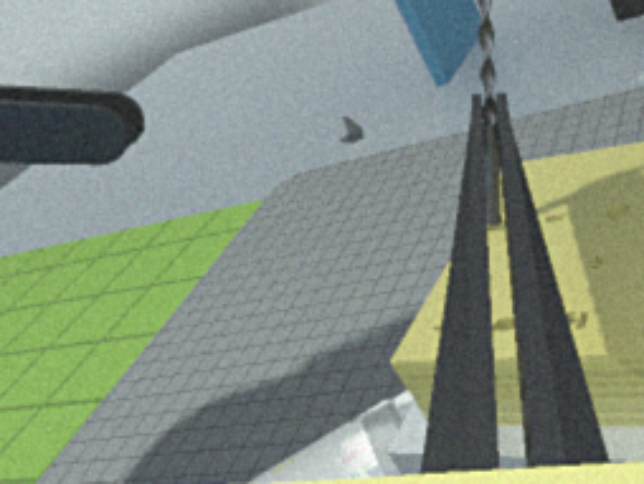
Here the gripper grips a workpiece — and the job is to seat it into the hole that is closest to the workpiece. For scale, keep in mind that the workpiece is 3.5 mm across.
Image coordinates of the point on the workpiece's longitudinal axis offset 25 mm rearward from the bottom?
(489, 122)
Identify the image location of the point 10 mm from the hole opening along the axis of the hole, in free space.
(480, 191)
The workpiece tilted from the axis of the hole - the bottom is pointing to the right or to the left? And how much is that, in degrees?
21° left
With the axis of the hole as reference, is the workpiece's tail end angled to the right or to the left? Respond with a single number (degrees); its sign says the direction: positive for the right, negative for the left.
21
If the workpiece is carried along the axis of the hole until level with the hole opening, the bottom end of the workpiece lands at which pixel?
(496, 228)
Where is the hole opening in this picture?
(497, 225)
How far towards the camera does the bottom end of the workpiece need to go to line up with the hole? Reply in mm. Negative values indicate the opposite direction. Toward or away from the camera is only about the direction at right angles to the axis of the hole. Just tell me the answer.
-1.3
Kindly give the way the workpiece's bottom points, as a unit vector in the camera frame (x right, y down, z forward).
[0.03, 0.91, 0.41]
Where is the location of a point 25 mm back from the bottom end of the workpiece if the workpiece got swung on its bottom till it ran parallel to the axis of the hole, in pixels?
(449, 133)
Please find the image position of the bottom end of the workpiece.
(494, 223)
